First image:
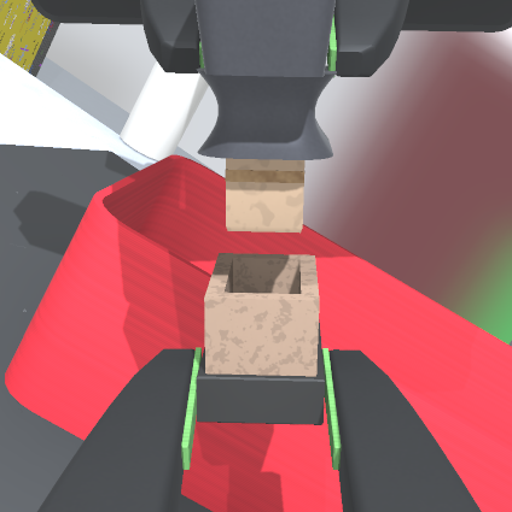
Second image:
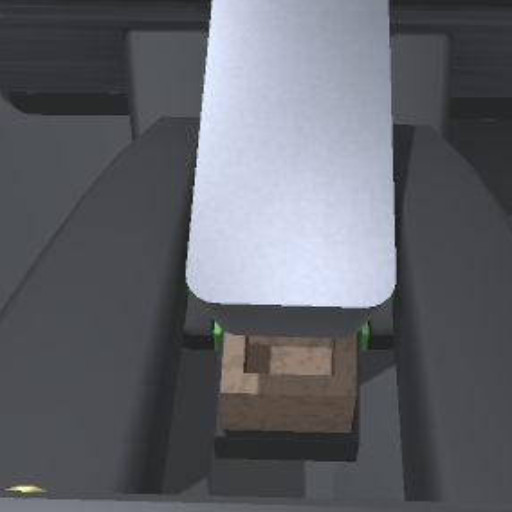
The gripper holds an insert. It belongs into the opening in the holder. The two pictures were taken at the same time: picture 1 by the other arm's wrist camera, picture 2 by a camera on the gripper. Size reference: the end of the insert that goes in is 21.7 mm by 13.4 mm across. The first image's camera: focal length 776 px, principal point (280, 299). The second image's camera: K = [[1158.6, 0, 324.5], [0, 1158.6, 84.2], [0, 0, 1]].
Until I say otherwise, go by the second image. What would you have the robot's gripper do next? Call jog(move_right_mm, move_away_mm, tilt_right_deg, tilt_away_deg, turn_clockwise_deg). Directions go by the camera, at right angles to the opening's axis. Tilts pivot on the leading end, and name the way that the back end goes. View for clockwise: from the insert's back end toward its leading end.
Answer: jog(0.1, 0.0, 0, 0, 0)
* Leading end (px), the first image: (266, 218)
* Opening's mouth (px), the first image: (264, 274)
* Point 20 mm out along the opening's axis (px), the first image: (266, 171)
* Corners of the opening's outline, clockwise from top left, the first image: (233, 257), (299, 259), (301, 294), (224, 292)
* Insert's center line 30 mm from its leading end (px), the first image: (268, 51)
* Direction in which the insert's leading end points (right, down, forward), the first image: [-0.02, 0.94, 0.34]
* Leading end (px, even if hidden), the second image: (291, 273)
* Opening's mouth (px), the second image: (291, 307)
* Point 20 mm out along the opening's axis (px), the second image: (293, 244)
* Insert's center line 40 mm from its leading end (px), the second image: (296, 115)
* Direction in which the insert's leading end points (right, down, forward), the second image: [-0.04, 0.61, 0.79]
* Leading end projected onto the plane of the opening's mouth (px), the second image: (290, 307)
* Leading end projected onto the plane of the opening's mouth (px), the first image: (265, 274)
